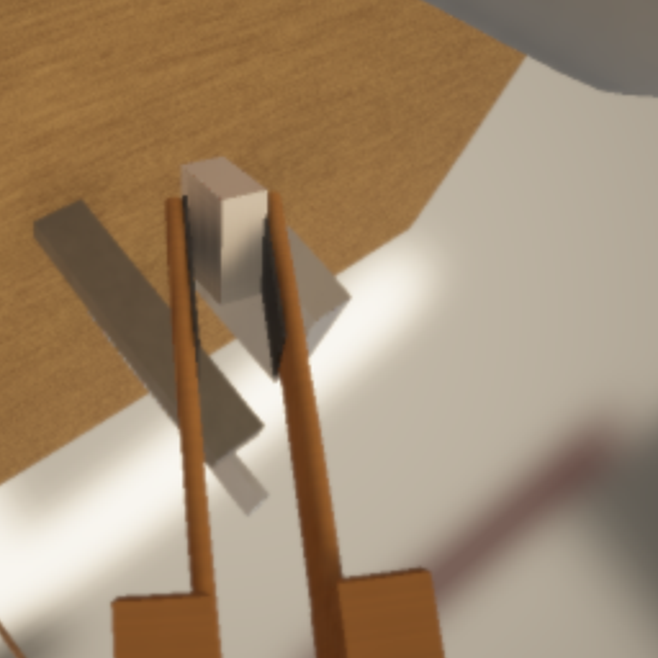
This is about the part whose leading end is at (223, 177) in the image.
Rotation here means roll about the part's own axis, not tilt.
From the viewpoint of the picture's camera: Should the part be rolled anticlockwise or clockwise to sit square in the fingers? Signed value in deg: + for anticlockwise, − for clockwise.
-23
